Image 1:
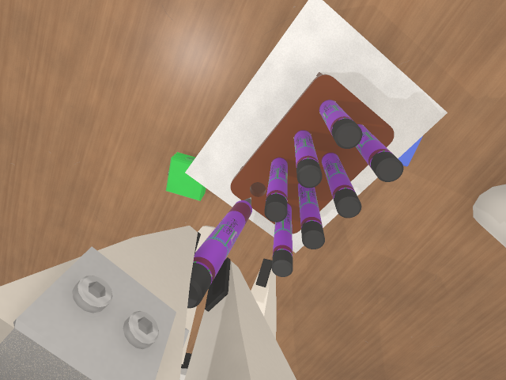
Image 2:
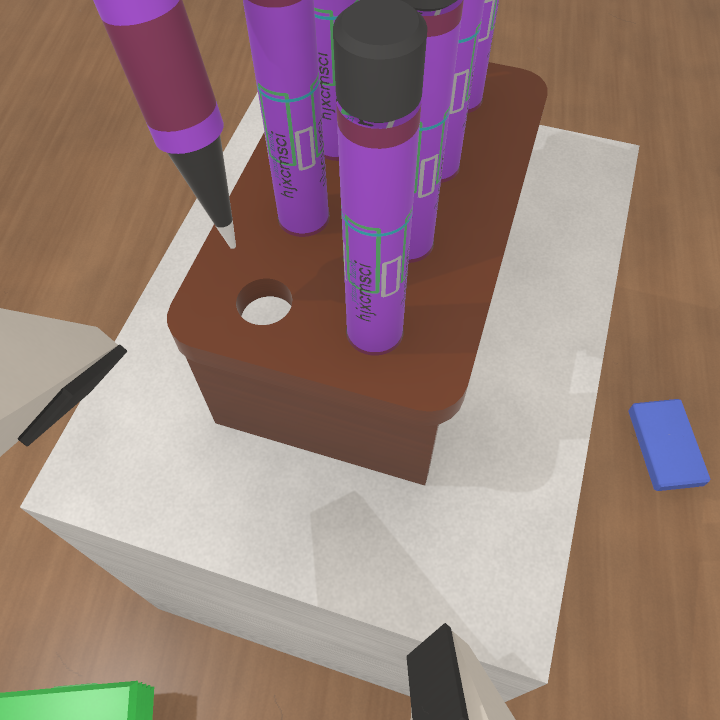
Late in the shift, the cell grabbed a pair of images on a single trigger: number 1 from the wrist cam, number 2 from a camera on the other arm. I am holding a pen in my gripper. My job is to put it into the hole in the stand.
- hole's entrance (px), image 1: [257, 189]
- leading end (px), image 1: [250, 198]
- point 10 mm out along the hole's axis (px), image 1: [256, 195]
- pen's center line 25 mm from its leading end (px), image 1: [242, 210]
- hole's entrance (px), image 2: [264, 301]
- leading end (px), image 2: [233, 246]
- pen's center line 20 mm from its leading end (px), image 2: [196, 151]
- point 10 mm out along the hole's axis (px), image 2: [257, 270]
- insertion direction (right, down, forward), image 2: [0.01, 0.50, 0.87]
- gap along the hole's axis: 16.5 mm
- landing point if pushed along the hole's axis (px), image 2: [247, 300]
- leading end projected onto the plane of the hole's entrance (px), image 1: [253, 187]
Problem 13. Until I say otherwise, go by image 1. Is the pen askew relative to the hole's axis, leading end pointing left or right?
right
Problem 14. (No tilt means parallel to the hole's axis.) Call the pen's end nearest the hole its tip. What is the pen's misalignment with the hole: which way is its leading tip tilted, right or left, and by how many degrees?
Right, 6 degrees
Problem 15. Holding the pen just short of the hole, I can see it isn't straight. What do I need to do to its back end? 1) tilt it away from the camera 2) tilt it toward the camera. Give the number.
1
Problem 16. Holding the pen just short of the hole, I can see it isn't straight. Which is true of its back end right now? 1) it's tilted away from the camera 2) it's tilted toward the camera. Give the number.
2
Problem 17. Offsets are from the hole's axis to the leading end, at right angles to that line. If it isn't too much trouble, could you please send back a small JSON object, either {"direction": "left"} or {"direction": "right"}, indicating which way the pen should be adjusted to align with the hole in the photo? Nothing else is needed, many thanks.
{"direction": "right"}
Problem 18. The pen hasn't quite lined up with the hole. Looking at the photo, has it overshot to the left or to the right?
It has overshot to the left.
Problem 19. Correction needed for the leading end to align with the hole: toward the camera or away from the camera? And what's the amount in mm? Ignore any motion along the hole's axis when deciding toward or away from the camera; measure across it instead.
0.7 mm away
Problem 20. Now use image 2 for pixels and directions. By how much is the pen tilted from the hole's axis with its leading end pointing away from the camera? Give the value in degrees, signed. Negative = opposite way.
-10
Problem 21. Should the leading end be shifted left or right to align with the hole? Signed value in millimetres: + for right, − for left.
3.2
